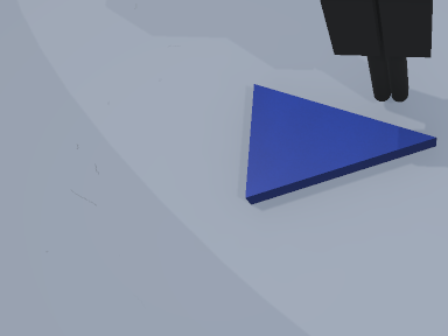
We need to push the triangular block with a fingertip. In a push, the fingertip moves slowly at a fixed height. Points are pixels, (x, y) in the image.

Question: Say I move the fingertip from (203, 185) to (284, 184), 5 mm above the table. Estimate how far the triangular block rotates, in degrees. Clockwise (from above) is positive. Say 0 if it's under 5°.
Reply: -22
